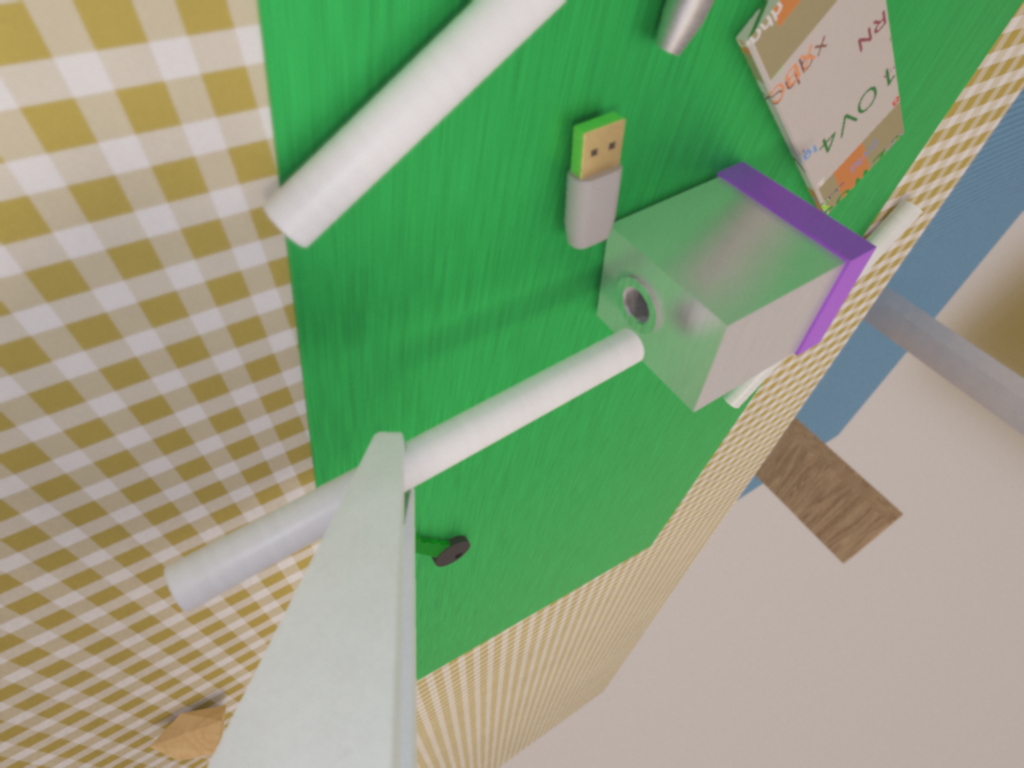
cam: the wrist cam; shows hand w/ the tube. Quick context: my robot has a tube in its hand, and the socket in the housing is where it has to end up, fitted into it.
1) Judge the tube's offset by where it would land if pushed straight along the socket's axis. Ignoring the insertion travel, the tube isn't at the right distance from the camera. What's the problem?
It's too close to the camera.

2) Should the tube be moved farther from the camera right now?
Yes

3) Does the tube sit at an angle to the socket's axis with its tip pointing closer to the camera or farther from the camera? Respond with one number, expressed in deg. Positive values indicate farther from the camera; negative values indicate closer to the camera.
5.3

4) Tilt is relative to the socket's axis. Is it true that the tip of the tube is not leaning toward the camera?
Yes
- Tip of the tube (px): (630, 345)
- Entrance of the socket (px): (635, 306)
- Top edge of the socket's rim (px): (627, 290)
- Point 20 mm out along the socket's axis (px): (581, 333)
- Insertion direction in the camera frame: [0.85, -0.43, 0.31]
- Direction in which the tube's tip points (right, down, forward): [0.82, -0.42, 0.39]
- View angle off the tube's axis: 55.0°
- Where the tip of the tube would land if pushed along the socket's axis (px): (654, 333)
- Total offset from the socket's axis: 9.8 mm
